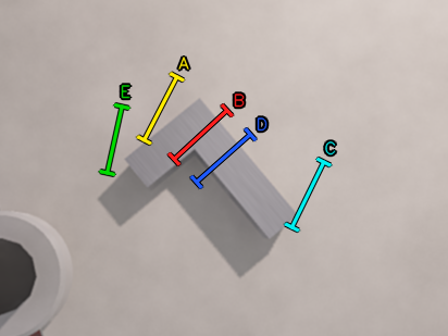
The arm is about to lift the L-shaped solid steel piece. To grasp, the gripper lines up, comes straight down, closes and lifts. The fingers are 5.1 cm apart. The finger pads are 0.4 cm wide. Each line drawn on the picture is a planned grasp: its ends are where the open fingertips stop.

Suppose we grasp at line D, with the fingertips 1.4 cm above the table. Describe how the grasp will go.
It's held firmly, and lifts cleanly.
